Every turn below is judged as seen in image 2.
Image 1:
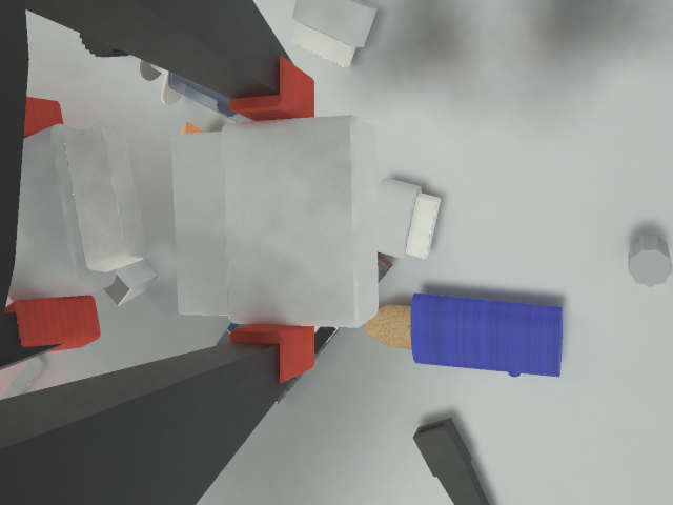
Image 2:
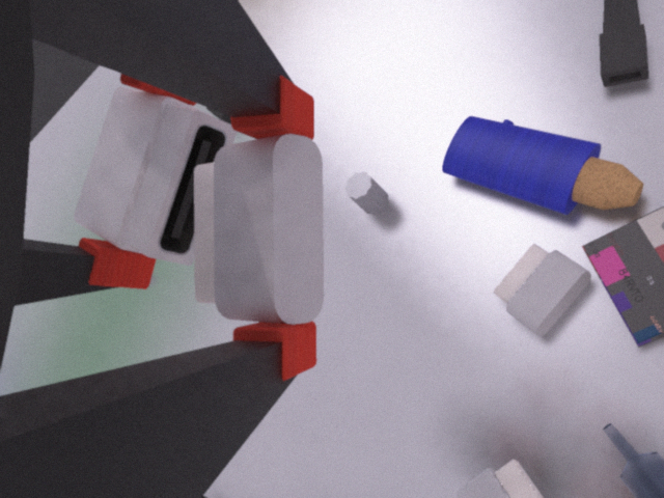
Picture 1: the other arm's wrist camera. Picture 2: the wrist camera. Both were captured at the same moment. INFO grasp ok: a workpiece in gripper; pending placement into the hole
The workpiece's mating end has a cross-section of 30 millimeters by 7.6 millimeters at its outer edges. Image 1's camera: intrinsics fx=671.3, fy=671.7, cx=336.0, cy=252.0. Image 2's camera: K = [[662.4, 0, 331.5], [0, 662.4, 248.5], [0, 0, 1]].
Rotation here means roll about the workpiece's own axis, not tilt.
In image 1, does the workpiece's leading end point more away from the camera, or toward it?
Toward
